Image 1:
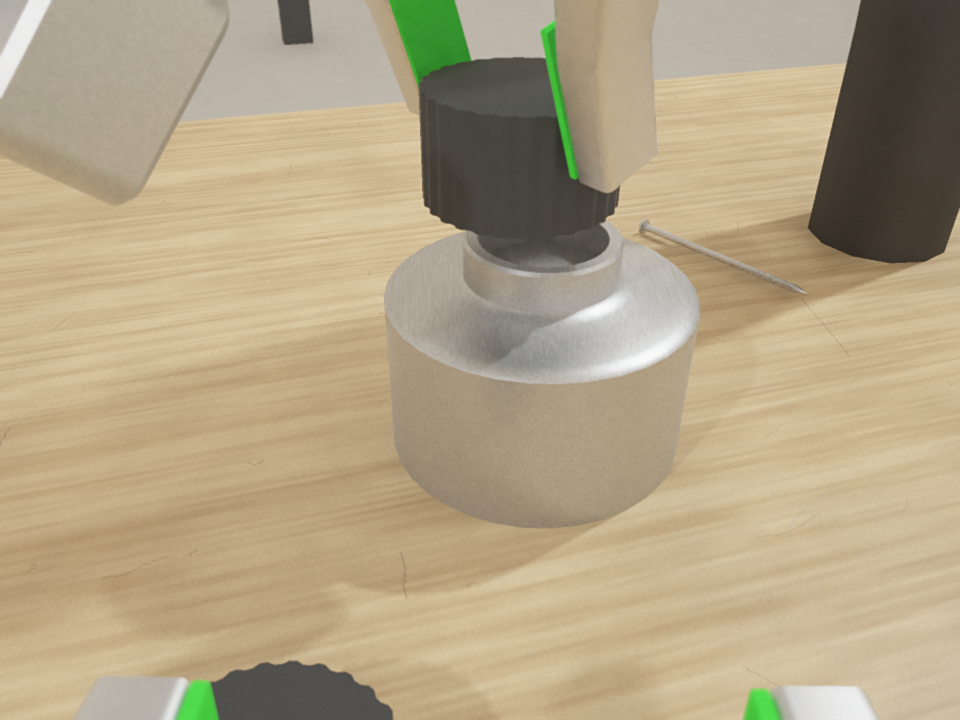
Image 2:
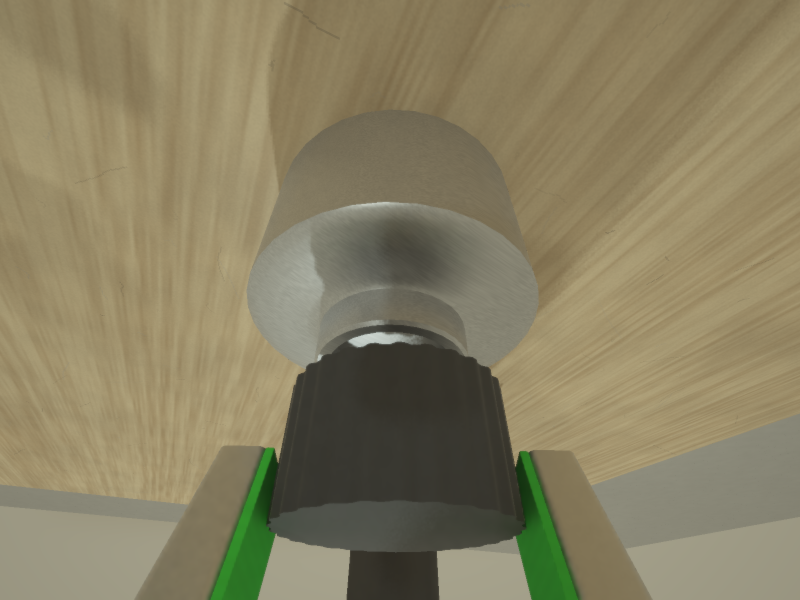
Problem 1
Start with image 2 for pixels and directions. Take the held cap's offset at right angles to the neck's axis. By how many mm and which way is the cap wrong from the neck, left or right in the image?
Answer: 1 mm right
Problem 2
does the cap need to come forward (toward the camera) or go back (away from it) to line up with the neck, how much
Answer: back, 7 mm
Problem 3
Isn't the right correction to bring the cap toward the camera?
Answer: No
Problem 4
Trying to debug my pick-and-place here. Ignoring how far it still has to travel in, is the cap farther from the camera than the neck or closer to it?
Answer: Closer
